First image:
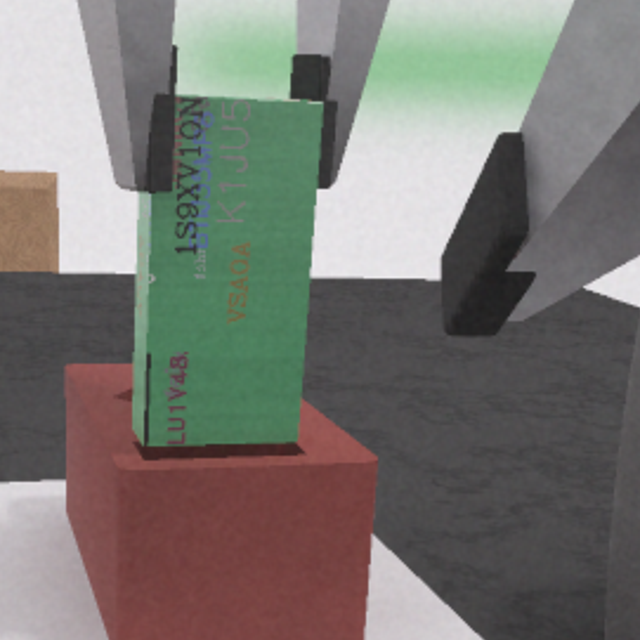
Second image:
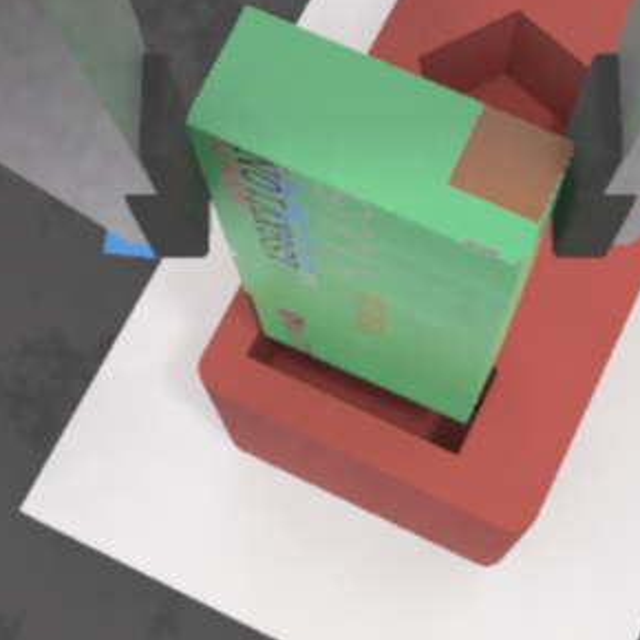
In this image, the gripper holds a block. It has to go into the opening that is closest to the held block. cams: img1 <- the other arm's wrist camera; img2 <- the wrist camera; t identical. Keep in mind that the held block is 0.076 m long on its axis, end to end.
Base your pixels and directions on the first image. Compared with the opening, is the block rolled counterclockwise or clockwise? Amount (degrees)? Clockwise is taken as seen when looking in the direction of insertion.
1° counterclockwise
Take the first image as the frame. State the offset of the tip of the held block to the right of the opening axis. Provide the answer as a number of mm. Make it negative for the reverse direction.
-1.3
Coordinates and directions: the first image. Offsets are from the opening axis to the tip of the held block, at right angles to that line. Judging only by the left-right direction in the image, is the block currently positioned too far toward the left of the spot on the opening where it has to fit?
Yes
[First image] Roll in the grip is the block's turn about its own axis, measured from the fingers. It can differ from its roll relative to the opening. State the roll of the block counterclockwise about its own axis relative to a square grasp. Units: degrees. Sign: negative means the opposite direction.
-25
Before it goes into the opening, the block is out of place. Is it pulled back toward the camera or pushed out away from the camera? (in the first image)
Pushed out
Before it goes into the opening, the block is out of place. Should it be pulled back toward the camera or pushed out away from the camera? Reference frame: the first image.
Pulled back
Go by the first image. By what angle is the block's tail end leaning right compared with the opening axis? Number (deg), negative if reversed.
1
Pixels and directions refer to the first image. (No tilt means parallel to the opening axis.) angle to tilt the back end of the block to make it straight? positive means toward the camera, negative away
-2°
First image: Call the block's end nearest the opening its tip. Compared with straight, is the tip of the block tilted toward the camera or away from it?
The tip is tilted 2° away from the camera.
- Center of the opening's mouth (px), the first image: (219, 448)
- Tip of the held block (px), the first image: (214, 435)
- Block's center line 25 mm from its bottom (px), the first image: (219, 331)
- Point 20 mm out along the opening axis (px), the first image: (222, 364)
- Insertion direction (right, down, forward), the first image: [-0.03, 0.96, 0.29]
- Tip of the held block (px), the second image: (380, 338)
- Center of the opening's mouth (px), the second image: (372, 362)
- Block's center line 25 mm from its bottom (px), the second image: (380, 291)
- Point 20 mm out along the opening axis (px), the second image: (372, 323)
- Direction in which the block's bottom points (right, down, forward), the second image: [0.00, 0.22, 0.98]
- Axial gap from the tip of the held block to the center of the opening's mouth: 2.0 mm
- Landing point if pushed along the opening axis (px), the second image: (380, 342)
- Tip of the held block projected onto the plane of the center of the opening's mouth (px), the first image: (214, 443)
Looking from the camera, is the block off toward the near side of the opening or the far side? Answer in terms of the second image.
Far side
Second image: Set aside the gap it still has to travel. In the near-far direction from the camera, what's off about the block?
It's too far from the camera.
